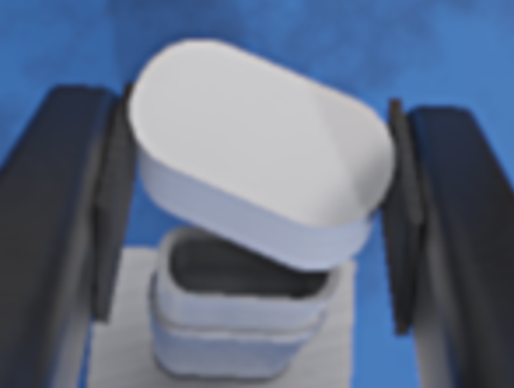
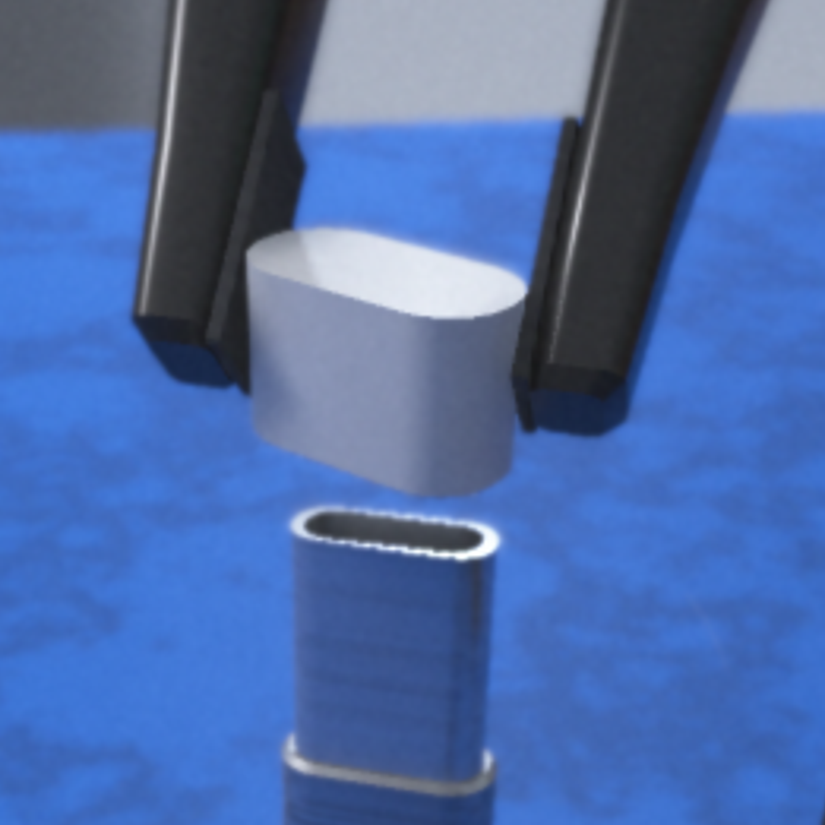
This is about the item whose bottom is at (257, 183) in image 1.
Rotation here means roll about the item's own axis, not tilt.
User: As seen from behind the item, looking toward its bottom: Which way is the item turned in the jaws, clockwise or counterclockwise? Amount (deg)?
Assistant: Clockwise, 21 deg

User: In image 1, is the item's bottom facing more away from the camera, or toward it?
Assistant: Away
